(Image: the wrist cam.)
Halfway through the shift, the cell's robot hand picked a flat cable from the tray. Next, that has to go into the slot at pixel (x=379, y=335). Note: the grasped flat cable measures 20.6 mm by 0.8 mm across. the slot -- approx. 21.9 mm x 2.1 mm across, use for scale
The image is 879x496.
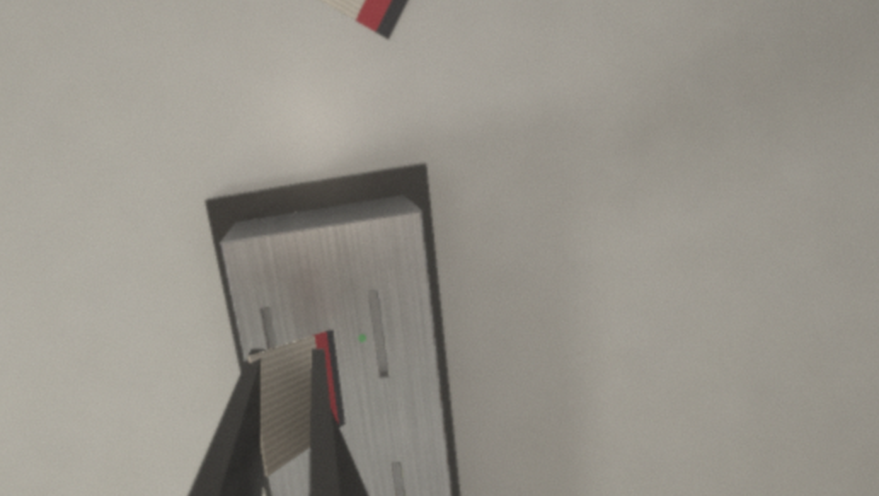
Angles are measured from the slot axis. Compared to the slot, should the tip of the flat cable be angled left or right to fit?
Left.
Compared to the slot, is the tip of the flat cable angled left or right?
Right.
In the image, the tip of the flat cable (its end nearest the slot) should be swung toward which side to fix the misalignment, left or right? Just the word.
left
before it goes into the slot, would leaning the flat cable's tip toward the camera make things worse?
no
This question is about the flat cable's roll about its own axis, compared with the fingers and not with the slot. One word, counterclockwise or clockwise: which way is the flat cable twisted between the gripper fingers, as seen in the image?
counterclockwise
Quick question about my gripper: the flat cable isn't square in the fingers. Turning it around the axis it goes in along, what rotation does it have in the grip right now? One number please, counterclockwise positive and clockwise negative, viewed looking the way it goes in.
8°
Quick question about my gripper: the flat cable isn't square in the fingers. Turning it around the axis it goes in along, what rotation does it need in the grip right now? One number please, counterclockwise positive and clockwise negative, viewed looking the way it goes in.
-8°
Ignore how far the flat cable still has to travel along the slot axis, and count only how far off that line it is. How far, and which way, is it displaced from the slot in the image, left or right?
11.1 mm left
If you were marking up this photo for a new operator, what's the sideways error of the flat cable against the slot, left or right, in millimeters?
Left, 11.1 mm
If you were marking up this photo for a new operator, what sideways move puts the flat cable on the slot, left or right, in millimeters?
Right, 11.1 mm
